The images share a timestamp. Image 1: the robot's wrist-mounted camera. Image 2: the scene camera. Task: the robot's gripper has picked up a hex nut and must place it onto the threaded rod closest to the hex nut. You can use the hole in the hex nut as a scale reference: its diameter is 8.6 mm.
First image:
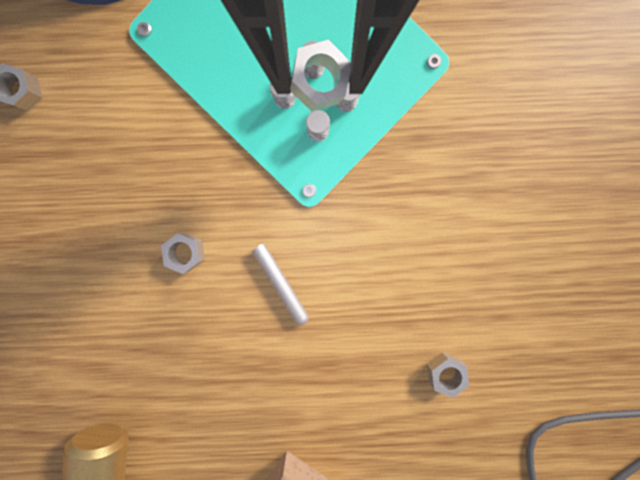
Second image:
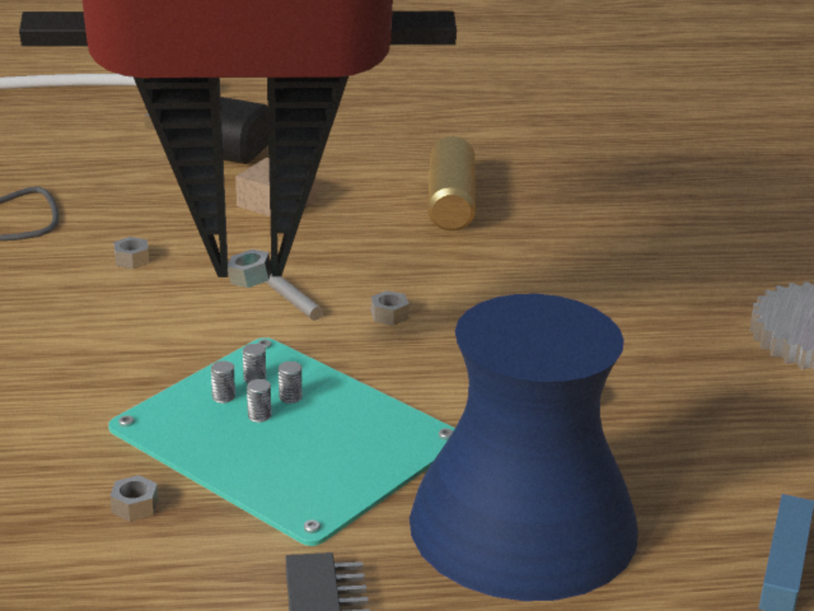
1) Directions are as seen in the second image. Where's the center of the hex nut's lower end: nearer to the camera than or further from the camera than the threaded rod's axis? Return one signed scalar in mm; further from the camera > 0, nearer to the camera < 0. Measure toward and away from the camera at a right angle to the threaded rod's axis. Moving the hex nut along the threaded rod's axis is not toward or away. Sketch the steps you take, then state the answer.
The second image: leading end at (252,277), threaded rod at (254,349)
The first image: leading end at (316,82), threaded rod at (317,121)
Let g be the gap along the axis, d the offset away from the second image's camera, and s the offset to the right in the second image
s ≈ 0.0 mm
In the second image it looks 23.6 mm out along the axis: 0.85 g + 0.53 d = 23.6
In the first image it looks 9.2 mm out along the axis: 0.27 g - 0.96 d + 0.01 s = 9.2
Solving: g = 28.7 mm, d = -1.5 mm
Answer: -1.5
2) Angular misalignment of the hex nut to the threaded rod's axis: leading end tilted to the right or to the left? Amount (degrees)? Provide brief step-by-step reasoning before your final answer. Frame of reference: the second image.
Leading end at (252,277)
10 mm back along its center line: (245,250)
If it were straight, that would be at (251,250)
The difference has a component of 6.0 px to the left
At about 3.07 px/mm, that's 6.0 / 3.07 = 2.0 mm
Its upper end leans asin(2.0 / 10) = 12° that way, so its leading end points to the right
Answer: Right, 12°
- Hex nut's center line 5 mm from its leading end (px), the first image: (320,75)
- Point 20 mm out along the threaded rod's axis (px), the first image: (317,100)
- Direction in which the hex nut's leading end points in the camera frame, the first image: [-0.19, -0.09, 0.98]
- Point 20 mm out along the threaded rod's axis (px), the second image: (252,298)
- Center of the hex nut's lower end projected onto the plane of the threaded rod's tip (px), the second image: (254,351)
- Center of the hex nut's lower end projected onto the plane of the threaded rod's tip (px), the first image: (317,117)
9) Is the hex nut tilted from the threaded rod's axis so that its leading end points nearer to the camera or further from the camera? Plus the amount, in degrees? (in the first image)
Further, 3°
